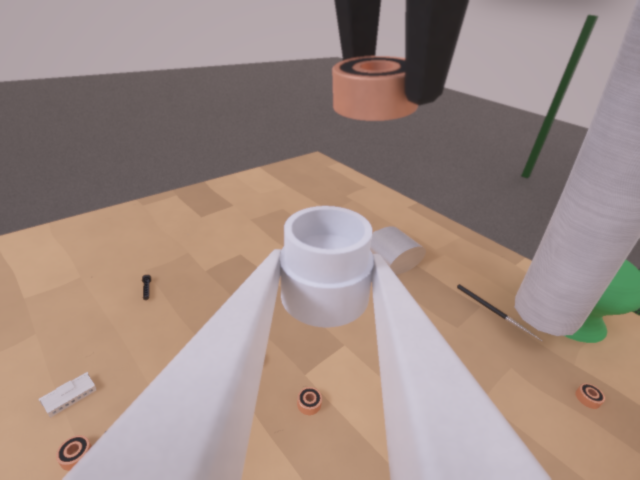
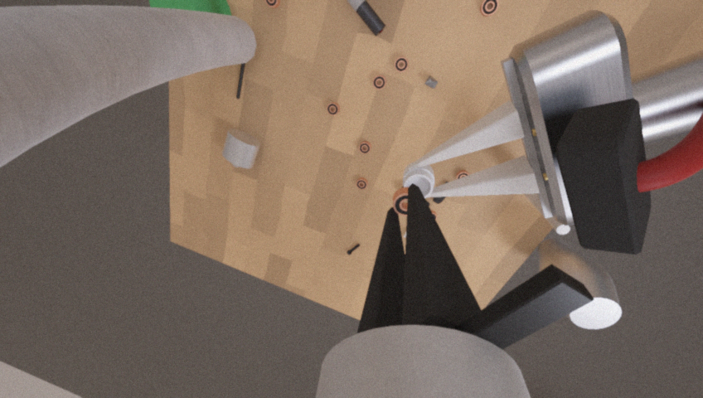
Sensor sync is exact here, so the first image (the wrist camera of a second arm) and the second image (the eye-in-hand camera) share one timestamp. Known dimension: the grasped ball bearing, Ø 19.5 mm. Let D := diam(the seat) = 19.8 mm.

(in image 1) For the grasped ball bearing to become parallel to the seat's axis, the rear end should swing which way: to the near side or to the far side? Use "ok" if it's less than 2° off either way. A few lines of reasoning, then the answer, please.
If it were straight, the grasped ball bearing would be seen about 75° from end-on
It's seen about 72° from end-on
Its rear end leans 75 - 72 = 3° to the near side, so its leading end points to the far side
Answer: far side
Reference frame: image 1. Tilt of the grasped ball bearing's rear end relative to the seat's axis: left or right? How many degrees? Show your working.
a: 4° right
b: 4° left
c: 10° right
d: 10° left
Leading end at [375, 105]
10 mm back along its center line: [376, 59]
If it were straight, that would be at [380, 58]
The difference has a component of 3.4 px left
At about 4.6 px/mm, that's 3.4 / 4.6 = 0.7 mm
Its rear end leans asin(0.7 / 10) = 4° that way, so its leading end points right
Answer: b
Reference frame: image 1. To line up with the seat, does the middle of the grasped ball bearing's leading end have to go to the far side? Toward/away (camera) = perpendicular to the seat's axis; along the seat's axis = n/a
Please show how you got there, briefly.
Image 1: leading end at [375, 105], seat at [328, 227]
Image 2: leading end at [406, 198], seat at [418, 187]
Let g be the gap along the axis, d the offset away from image 1's camera, and s the offset to the right in image 1
s ≈ 9.3 mm
In image 1 it looks 29.1 mm out along the axis: 0.84 g + 0.54 d - 0.03 s = 29.1
In image 2 it looks -8.7 mm across the axis (right is positive): -0.95 d - 0.31 s = -8.7
Solving: g = 31.0 mm, d = 6.1 mm
Answer: no
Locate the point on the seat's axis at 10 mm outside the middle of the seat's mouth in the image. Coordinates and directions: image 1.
[329, 194]
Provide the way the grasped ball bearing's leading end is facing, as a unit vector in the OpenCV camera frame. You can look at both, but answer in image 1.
[0.04, 0.79, 0.61]
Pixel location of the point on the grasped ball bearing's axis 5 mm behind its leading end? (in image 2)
[406, 202]
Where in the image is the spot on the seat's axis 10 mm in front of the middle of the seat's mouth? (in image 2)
[418, 193]
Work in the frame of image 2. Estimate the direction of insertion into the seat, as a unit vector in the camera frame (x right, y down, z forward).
[0.20, -0.49, 0.85]
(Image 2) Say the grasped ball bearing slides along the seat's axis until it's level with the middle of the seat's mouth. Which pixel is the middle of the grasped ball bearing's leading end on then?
[407, 179]
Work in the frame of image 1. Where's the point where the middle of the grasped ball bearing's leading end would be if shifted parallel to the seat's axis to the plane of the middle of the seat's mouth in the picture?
[363, 218]
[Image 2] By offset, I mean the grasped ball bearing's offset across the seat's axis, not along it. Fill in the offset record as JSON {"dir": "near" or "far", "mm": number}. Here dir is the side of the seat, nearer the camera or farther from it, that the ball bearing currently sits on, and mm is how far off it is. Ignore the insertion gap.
{"dir": "near", "mm": 6.6}
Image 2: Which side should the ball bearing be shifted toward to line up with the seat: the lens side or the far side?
the far side
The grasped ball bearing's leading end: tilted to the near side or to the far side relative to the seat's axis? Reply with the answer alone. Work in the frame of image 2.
near side
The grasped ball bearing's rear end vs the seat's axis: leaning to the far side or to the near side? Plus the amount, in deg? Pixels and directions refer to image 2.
far side, 3°
